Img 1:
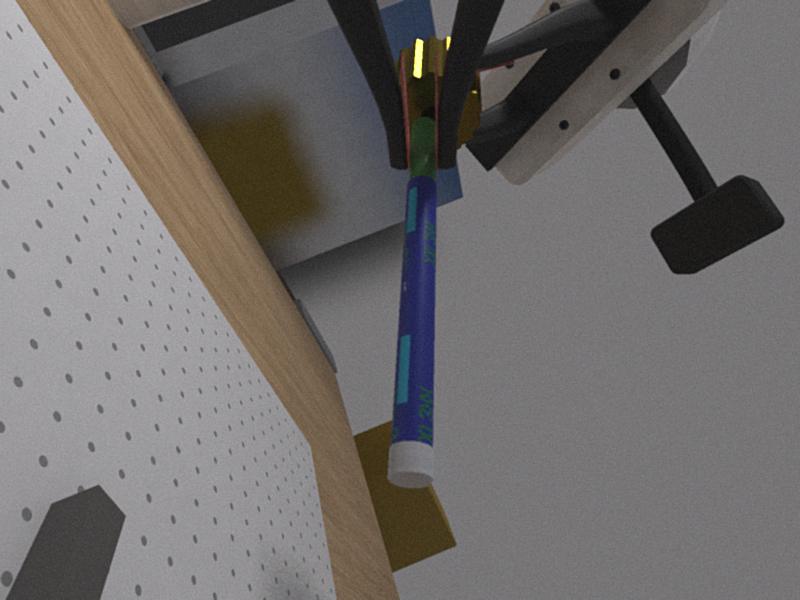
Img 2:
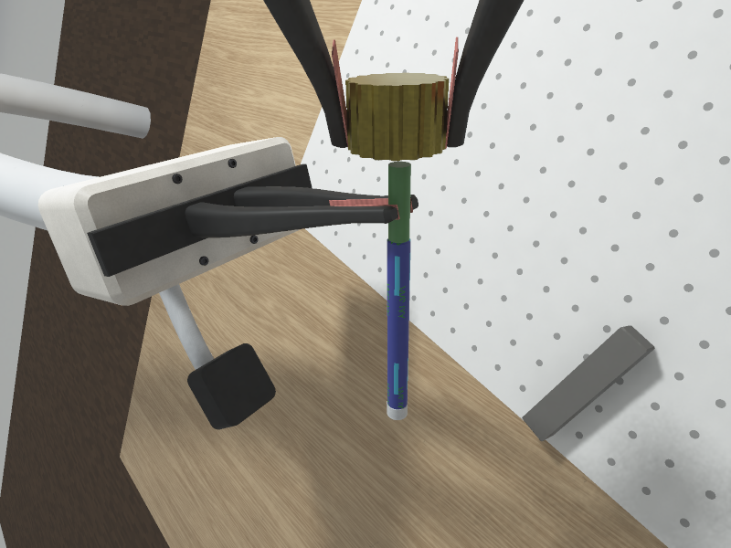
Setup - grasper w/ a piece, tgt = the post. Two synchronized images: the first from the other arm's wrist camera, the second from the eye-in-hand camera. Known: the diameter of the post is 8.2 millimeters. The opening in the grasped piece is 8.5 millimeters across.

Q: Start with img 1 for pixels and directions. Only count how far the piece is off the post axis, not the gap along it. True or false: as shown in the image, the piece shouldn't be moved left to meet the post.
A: False
